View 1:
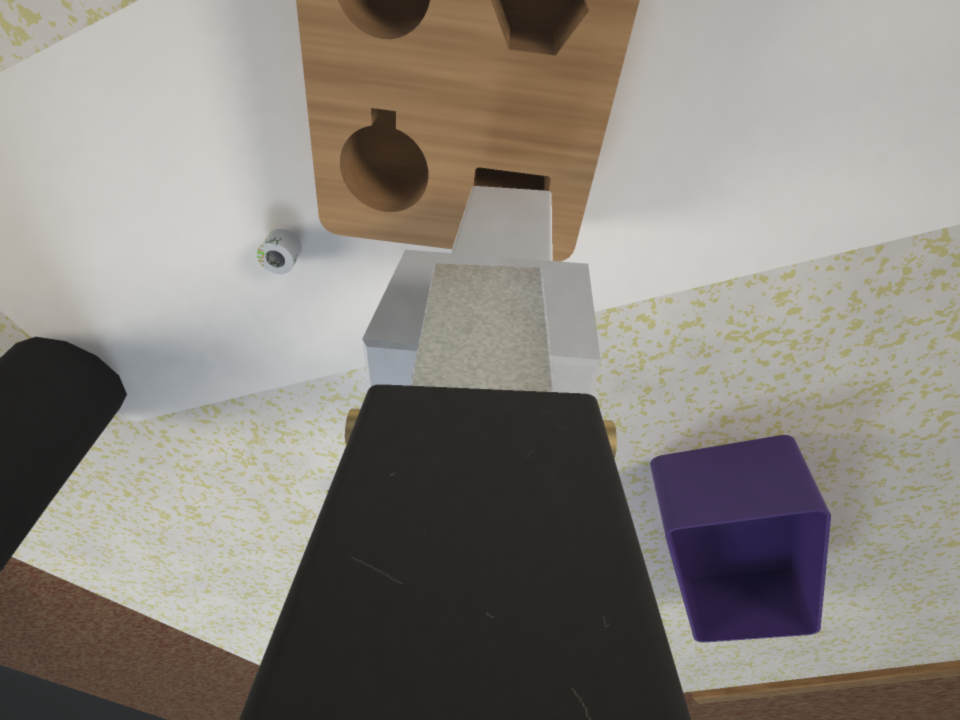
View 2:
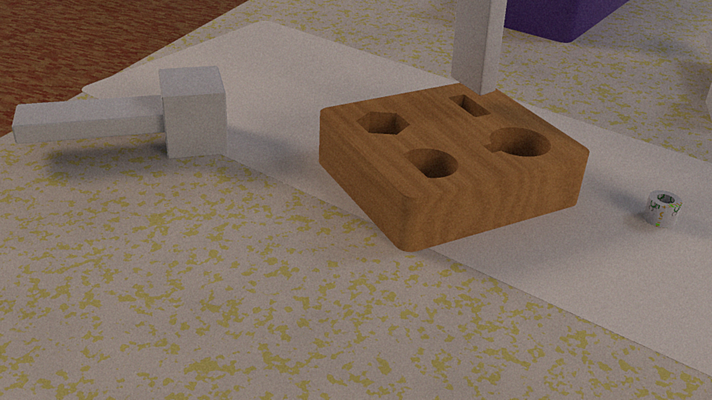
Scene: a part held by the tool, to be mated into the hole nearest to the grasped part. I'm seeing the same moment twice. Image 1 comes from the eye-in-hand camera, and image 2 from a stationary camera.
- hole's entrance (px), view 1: (511, 187)
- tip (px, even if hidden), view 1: (510, 203)
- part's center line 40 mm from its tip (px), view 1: (504, 246)
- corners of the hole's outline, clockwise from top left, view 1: (475, 166), (551, 176), (545, 207), (472, 197)
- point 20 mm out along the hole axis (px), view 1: (510, 208)
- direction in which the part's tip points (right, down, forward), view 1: [0.10, -0.60, 0.79]
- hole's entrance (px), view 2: (469, 105)
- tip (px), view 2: (472, 84)
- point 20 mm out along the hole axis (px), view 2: (473, 77)
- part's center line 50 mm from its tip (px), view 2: (480, 13)
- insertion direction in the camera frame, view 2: [-0.05, 0.83, 0.55]
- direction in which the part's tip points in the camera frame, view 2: [0.00, 0.79, 0.62]
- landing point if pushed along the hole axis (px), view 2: (469, 105)
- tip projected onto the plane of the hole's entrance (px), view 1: (511, 187)
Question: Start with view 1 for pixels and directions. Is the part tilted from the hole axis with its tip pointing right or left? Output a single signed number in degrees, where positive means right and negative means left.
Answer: 2.4
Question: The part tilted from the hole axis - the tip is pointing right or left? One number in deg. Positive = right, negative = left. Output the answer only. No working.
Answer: 2.4
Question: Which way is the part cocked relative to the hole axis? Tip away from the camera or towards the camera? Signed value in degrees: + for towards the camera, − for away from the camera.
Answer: -5.1
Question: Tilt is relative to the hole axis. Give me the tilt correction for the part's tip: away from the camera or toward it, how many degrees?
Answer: Toward the camera, 5.1°
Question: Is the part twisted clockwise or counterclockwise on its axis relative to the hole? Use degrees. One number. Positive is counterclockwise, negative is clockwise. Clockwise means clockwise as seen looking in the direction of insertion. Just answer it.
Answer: 4.6
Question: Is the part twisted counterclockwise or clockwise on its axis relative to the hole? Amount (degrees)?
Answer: counterclockwise, 4.6°
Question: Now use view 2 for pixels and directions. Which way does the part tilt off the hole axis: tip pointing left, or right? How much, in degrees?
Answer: right, 1.9°
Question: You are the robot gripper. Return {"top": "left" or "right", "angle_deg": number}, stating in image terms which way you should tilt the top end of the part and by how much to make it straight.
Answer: {"top": "right", "angle_deg": 1.9}
